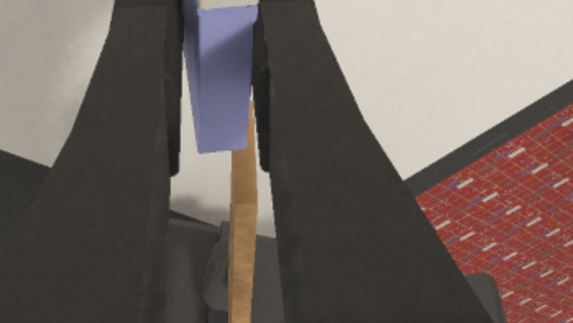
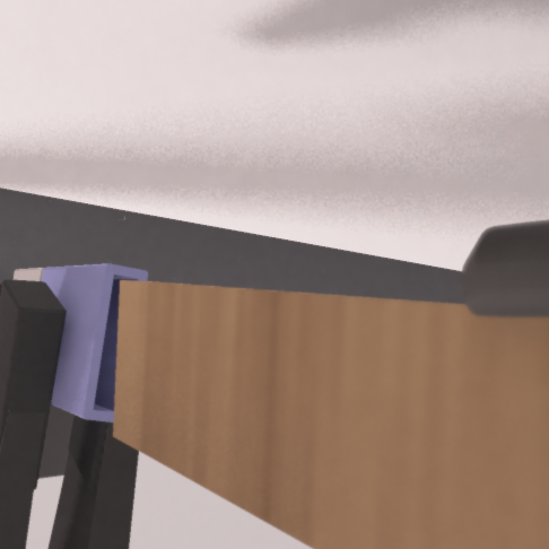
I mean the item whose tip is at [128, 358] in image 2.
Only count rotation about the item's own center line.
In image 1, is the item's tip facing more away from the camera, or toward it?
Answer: Toward

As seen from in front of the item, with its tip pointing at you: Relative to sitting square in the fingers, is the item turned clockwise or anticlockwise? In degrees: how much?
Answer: Anticlockwise, 9°
